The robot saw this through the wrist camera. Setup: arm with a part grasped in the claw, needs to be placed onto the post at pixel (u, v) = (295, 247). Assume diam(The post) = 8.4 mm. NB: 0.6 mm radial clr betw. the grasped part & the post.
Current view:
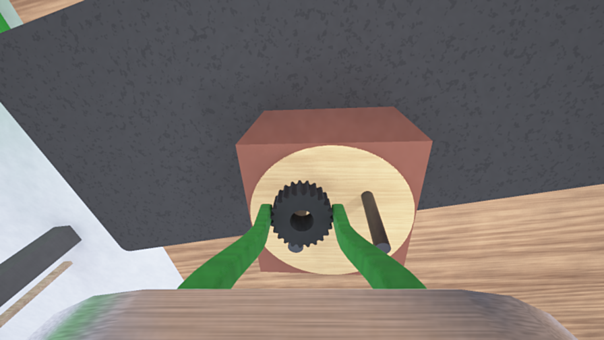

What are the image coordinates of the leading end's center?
(301, 206)

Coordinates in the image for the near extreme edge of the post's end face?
(296, 241)

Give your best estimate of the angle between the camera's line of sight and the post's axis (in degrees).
47 deg

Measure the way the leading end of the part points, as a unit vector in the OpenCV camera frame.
[0.00, -0.32, 0.95]

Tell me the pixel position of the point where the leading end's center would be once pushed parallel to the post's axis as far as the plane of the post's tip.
(302, 201)

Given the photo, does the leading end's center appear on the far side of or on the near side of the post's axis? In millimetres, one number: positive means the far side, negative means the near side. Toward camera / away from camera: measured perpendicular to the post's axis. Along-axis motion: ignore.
-31

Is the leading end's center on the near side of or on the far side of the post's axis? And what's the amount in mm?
near side, 31 mm

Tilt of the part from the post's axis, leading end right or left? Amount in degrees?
left, 3 deg

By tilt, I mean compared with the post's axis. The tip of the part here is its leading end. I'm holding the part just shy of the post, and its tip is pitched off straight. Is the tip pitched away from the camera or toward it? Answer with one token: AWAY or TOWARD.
AWAY

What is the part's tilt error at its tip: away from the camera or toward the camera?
The tip is off by 10° away from the camera.
